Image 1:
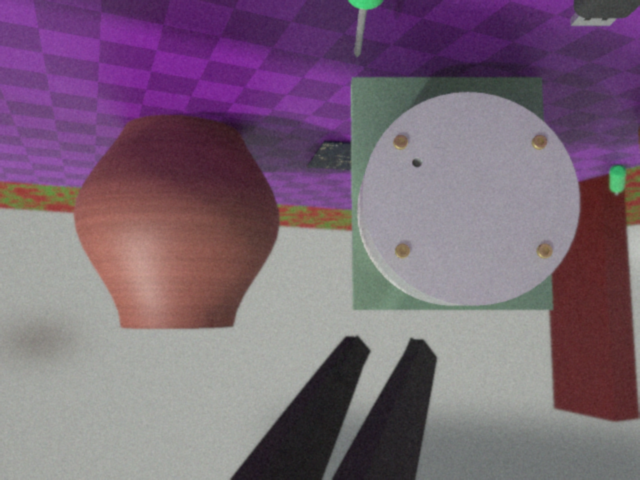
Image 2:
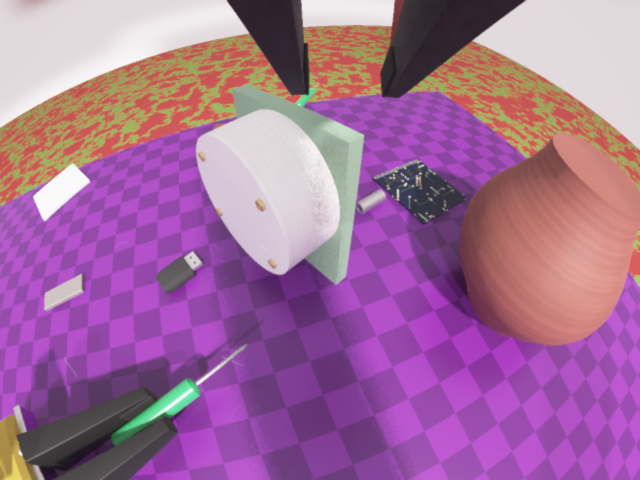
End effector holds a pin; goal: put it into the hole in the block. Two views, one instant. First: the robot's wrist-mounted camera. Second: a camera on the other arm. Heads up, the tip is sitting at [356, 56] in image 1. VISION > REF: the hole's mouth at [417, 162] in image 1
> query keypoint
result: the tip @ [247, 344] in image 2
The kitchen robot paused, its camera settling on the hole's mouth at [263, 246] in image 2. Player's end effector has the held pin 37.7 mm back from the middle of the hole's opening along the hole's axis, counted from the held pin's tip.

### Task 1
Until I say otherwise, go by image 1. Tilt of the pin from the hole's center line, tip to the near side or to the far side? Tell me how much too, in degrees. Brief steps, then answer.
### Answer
Tip at [356, 56]
30 mm back along its center line: [363, 6]
If it were straight, that would be at [363, 6]
The difference has a component of 0.0 px to the far side
At about 3.39 px/mm, that's 0.0 / 3.39 = 0.0 mm
Its tail end leans asin(0.0 / 30) = 0° that way
So: 0 degrees

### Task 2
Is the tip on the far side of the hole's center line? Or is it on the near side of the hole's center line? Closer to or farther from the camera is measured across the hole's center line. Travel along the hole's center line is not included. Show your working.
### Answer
Image 1: tip at [356, 56], hole at [417, 162]
Image 2: tip at [247, 344], hole at [263, 246]
Let g be the gap along the axis, d the offset away from image 1's camera, and s the offset to the right in image 1
s ≈ -33.4 mm
In image 1 it looks 18.7 mm out along the axis: 0.32 g + 0.92 d + 0.23 s = 18.7
In image 2 it looks 37.6 mm out along the axis: 0.96 g + 0.28 d + 0.08 s = 37.6
Solving: g = 37.4 mm, d = 15.7 mm
So: Far side
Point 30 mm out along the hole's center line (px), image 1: [432, 138]
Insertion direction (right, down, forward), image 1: [0.00, 0.11, 0.99]
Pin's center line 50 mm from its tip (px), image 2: [176, 399]
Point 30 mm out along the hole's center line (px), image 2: [218, 279]
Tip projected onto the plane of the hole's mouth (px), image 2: [299, 301]
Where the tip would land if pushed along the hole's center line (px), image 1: [350, 100]

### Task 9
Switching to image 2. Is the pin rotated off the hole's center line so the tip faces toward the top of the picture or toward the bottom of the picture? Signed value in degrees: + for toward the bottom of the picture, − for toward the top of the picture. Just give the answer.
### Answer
0
